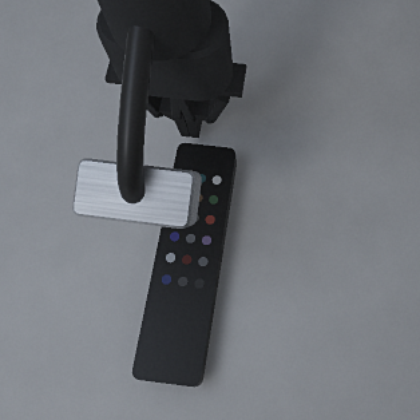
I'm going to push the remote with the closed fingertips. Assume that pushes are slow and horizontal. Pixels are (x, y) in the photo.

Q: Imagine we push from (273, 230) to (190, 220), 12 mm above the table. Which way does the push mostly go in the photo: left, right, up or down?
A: left

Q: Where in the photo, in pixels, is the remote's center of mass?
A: (189, 257)

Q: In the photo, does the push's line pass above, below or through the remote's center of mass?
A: Above it

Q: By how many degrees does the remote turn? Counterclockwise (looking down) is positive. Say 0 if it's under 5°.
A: 20
